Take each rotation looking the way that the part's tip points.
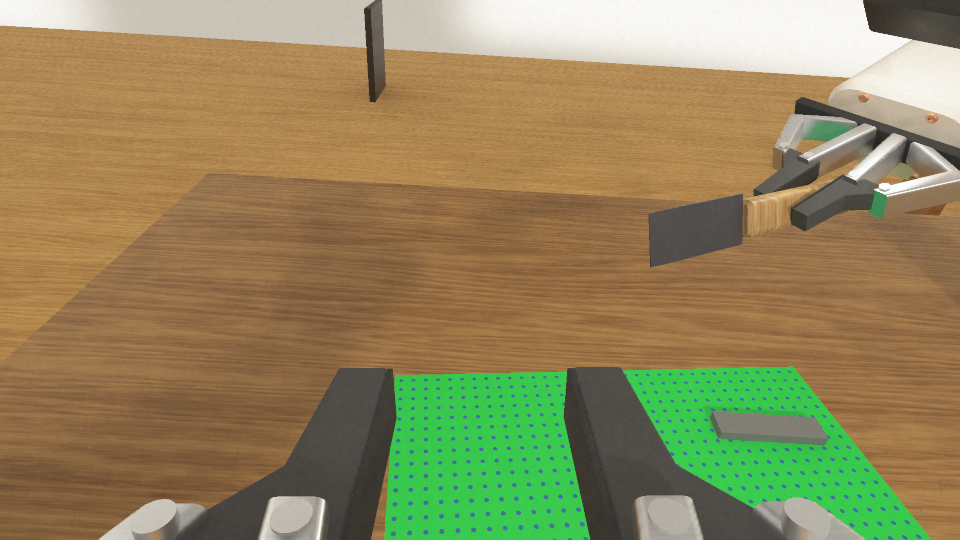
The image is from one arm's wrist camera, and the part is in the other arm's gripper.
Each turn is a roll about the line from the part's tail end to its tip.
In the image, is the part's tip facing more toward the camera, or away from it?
toward

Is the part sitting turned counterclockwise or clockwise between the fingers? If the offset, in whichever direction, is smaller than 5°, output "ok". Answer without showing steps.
clockwise

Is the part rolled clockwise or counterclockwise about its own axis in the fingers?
clockwise
